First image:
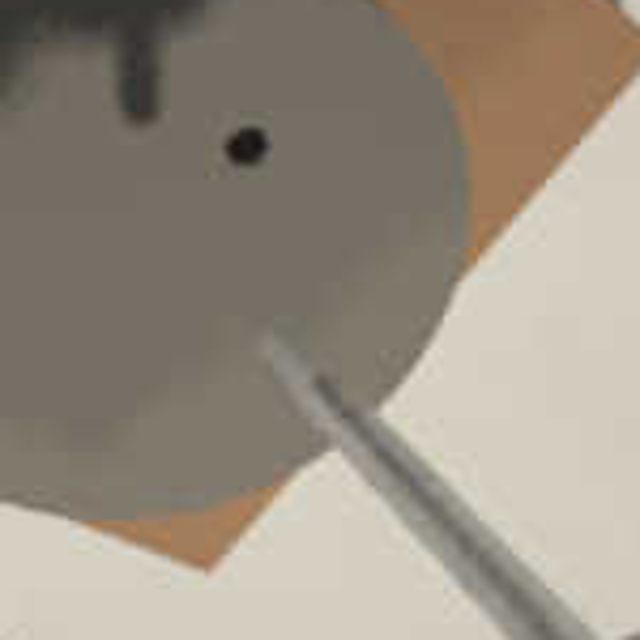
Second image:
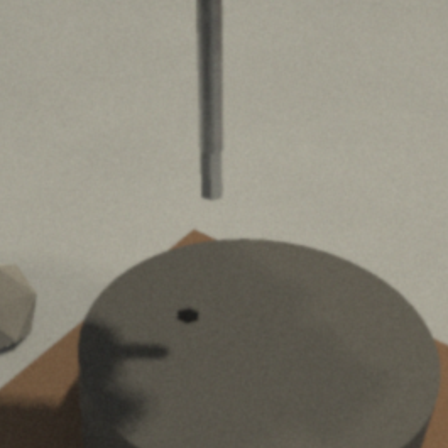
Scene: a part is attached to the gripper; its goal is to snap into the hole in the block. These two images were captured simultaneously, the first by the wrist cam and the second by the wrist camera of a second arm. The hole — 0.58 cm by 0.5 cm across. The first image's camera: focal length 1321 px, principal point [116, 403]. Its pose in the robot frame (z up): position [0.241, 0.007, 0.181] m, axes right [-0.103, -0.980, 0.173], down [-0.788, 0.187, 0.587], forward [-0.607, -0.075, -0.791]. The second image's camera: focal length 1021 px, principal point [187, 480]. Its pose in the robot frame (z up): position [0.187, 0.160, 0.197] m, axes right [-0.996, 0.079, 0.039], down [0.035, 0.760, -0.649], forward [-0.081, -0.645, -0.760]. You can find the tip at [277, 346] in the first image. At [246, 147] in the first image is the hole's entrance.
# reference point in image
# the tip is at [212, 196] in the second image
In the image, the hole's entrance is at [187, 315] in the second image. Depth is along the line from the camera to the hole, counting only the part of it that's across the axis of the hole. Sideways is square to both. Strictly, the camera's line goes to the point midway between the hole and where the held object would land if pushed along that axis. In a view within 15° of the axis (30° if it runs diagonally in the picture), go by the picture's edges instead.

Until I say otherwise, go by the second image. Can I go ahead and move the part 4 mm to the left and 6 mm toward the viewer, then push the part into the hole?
Not yet. That move goes the wrong way. Swing the part's back end 4 deg to the right and 10 deg toward the viewer, pivoting on its tip. Move the part 4 mm to the left and 6 mm away from the viewer. Then guide it straight in.

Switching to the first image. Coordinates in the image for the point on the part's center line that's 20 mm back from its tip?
[376, 451]

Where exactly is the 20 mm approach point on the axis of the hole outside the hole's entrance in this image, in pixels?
[292, 226]

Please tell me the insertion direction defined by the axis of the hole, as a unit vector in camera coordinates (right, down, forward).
[-0.17, -0.59, 0.79]

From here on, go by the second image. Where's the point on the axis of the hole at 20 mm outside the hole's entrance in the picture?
[191, 246]

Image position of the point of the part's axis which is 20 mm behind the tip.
[210, 98]

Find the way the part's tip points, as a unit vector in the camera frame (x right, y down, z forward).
[0.03, 0.77, 0.63]

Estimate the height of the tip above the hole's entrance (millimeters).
37

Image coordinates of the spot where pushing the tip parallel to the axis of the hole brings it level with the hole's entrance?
[202, 333]

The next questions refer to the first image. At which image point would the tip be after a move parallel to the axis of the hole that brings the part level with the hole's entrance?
[196, 179]
